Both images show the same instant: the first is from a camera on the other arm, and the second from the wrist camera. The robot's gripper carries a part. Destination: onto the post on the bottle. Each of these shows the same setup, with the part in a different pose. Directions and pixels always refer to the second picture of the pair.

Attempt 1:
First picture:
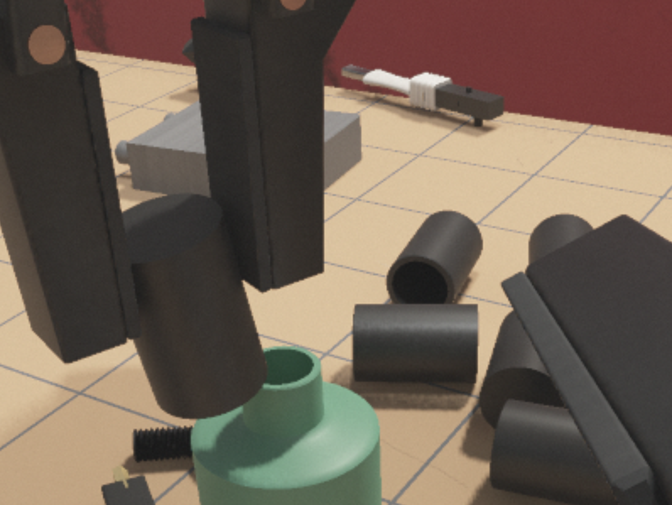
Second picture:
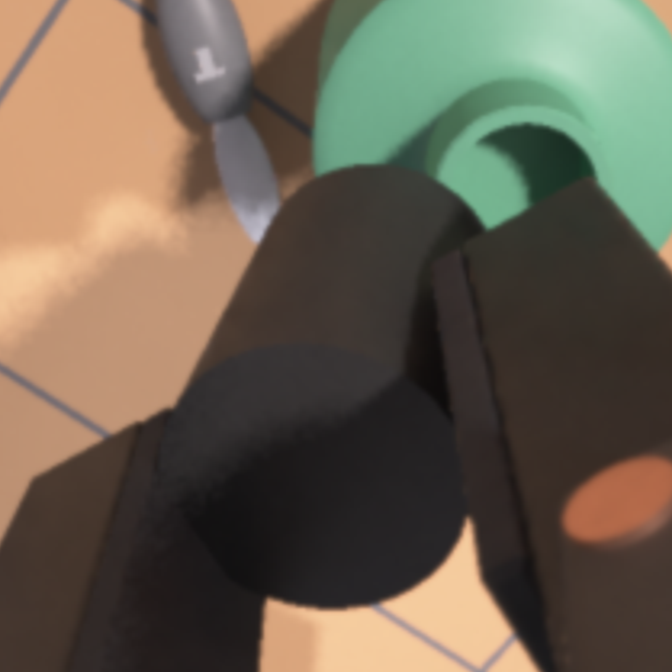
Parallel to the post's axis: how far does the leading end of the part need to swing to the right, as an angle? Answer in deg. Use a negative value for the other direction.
-10

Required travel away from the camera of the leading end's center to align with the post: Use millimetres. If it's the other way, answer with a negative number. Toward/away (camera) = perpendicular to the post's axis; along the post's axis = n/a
-3.5

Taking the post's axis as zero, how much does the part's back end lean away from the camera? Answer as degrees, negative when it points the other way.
3
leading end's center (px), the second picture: (378, 277)
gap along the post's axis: 1.8 mm

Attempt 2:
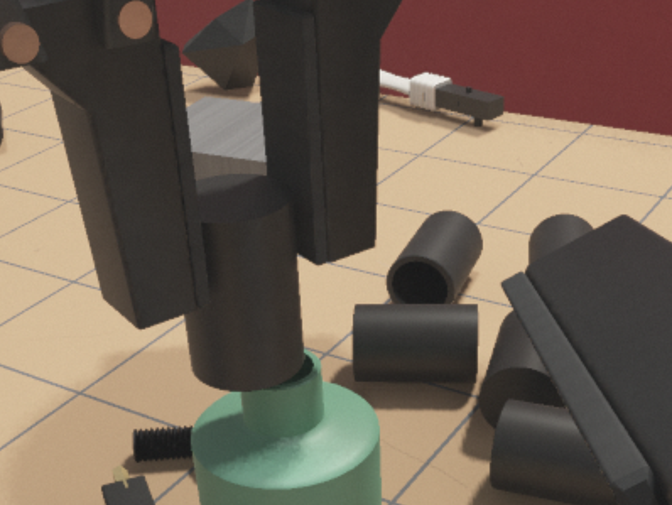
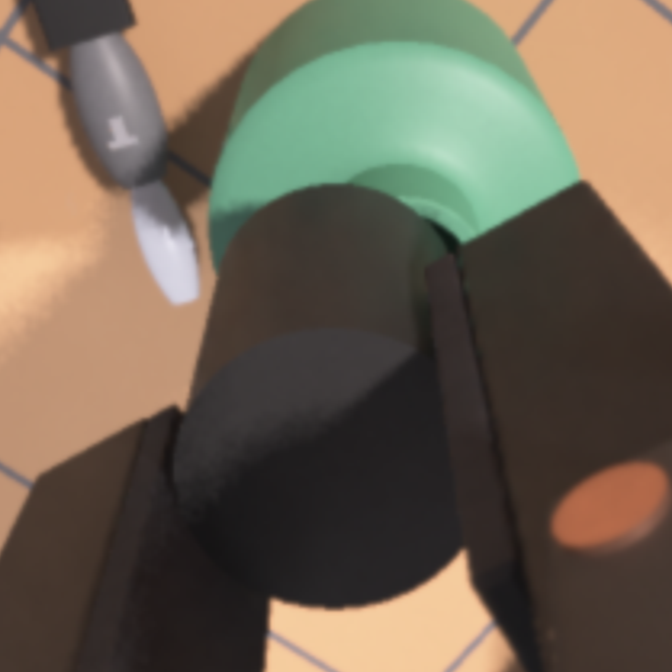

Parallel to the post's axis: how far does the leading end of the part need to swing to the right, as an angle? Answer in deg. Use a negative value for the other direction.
0

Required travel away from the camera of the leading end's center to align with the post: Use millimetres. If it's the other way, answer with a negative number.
-0.4

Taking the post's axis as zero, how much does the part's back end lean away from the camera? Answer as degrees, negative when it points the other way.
0
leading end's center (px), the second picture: (336, 298)
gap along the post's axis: 1.8 mm

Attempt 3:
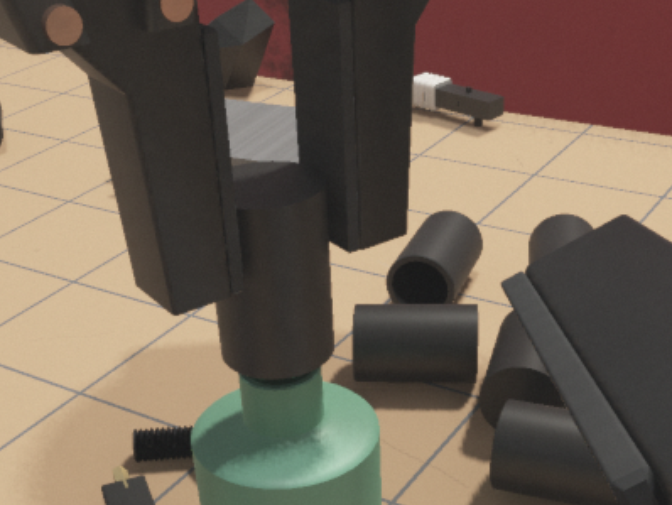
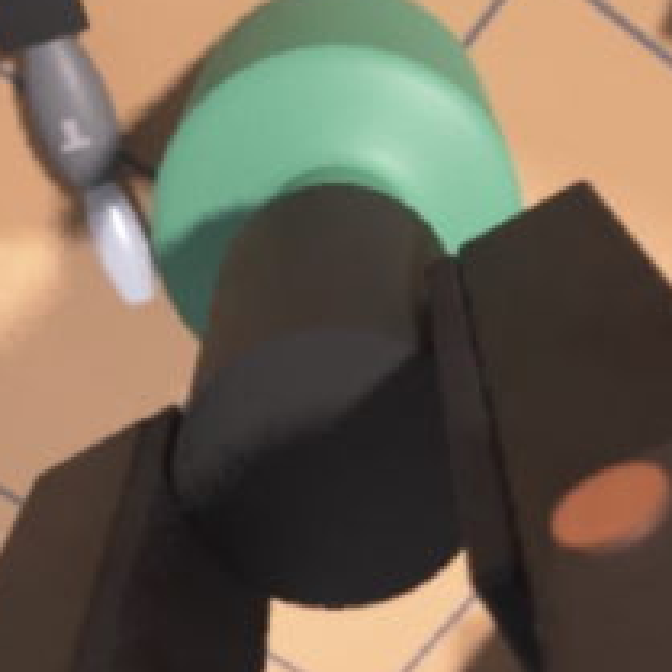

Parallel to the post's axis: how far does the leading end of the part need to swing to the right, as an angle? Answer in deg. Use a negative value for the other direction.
0

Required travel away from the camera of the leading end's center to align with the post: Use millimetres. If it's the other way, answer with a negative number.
0.0

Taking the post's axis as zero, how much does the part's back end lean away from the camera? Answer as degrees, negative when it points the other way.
0
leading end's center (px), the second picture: (336, 298)
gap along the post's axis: 3.3 mm

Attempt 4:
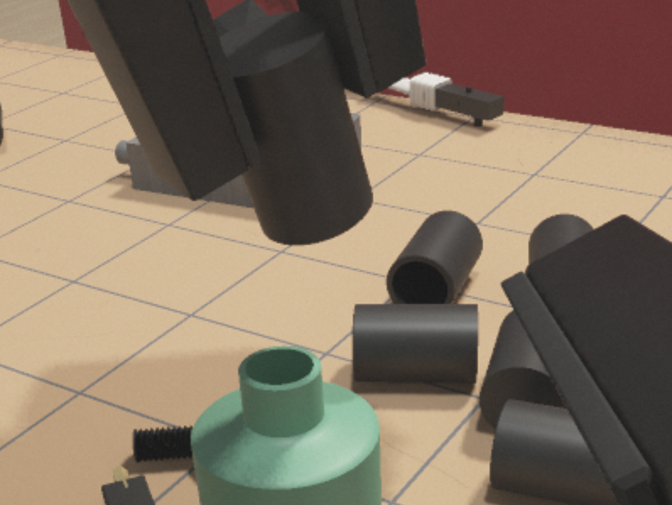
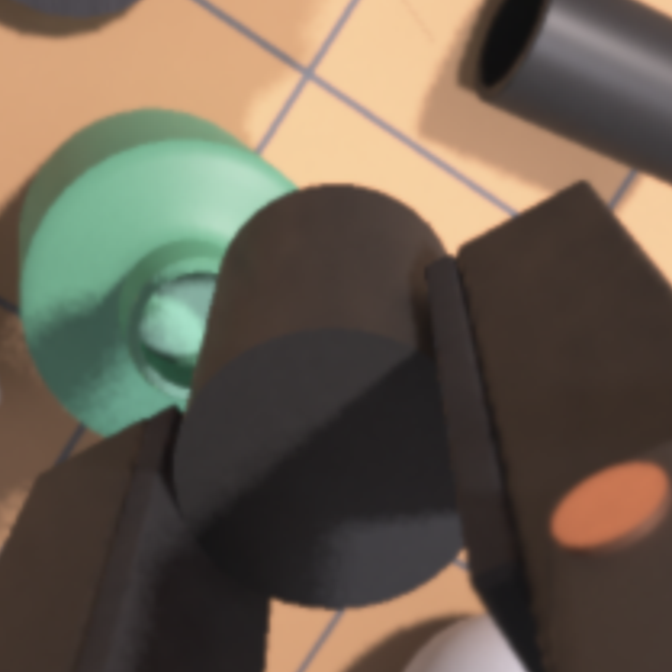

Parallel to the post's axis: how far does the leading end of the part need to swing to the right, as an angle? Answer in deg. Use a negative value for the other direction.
-13

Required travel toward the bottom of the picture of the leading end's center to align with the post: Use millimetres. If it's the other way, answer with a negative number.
8.4

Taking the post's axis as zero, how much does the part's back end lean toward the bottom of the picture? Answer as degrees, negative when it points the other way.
8
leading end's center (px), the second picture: (336, 298)
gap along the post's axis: 24.7 mm

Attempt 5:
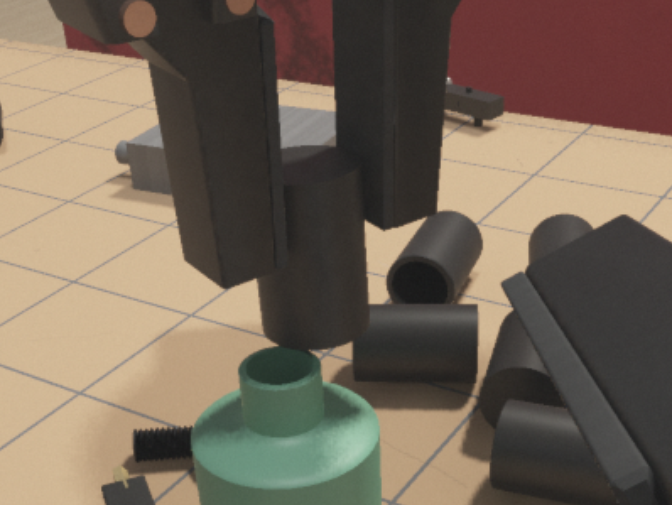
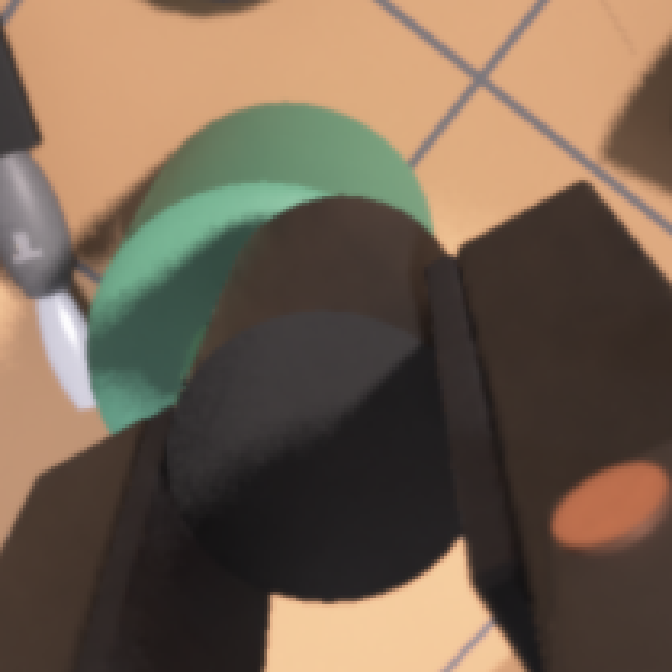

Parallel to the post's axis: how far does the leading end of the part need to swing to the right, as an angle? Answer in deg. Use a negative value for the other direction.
-1

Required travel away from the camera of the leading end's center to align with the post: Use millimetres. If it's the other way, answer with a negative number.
11.1

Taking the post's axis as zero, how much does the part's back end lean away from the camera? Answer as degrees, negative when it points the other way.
-2
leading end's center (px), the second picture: (343, 312)
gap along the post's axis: 1.6 mm
